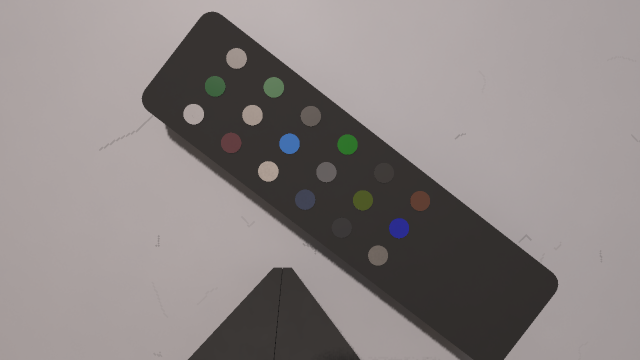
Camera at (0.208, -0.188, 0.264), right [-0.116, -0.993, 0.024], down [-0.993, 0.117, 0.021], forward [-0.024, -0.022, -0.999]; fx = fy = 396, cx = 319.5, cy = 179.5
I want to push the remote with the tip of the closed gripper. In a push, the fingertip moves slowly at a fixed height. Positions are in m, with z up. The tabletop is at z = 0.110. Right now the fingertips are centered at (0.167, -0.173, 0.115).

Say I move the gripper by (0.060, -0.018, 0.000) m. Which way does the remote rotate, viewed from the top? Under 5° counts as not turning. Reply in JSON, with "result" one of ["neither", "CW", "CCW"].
{"result": "CW"}

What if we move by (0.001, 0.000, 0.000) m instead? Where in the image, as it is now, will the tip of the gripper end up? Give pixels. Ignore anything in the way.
(283, 281)

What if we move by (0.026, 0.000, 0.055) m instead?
(254, 238)
